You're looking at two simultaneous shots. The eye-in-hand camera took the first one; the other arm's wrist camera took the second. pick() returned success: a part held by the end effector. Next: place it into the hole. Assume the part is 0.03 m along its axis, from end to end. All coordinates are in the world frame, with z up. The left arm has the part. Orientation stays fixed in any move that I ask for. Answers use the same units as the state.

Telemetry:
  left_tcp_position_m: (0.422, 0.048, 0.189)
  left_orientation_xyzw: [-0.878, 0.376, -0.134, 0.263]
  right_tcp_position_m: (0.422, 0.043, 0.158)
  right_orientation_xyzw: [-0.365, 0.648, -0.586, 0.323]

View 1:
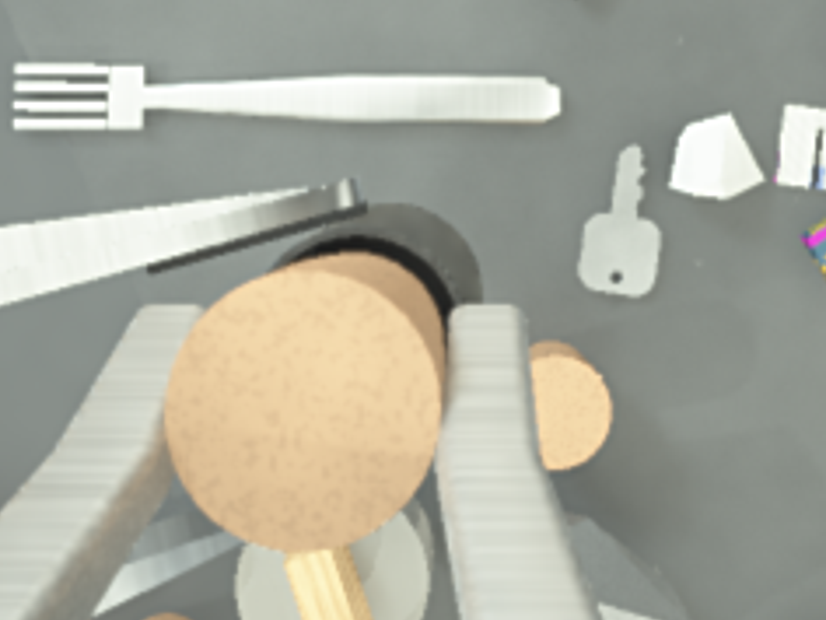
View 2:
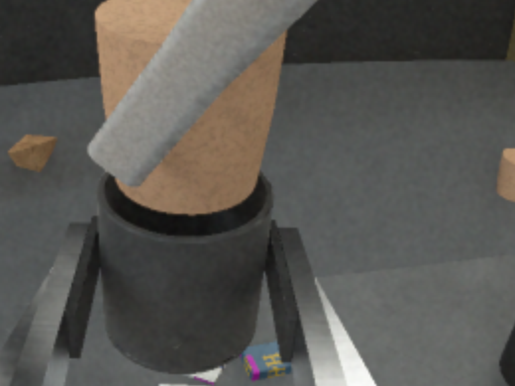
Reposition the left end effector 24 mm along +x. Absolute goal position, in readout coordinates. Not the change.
(0.446, 0.048, 0.189)
